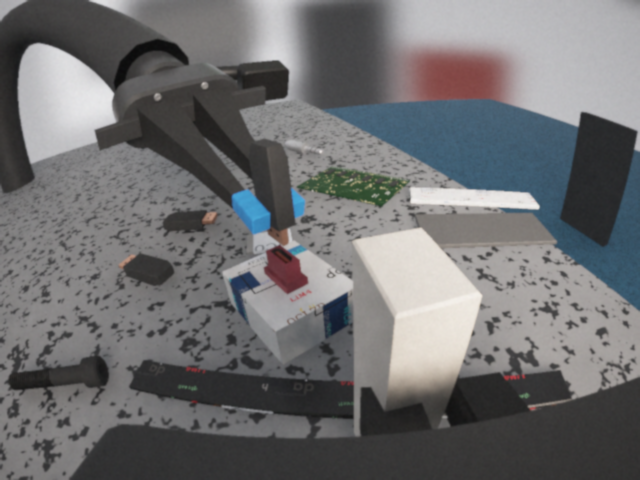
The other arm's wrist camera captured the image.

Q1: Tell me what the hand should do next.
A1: It's lined up and straight, so push it straight in.
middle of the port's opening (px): (282, 255)
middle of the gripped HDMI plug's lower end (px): (279, 238)
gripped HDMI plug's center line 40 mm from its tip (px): (267, 155)
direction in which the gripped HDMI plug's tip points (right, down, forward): [0.07, 0.85, 0.52]
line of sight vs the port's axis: 57°
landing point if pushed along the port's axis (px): (282, 255)
